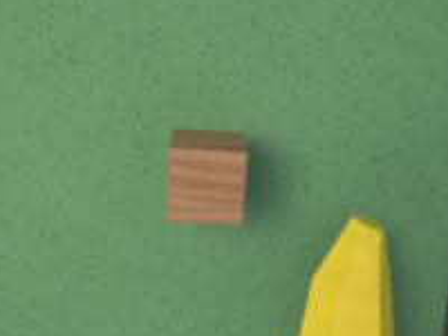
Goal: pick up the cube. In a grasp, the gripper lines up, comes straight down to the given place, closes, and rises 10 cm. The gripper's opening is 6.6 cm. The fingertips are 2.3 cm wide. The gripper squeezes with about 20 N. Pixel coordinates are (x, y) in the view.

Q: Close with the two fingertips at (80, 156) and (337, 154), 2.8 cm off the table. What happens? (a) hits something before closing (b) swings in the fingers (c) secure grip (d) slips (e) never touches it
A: e
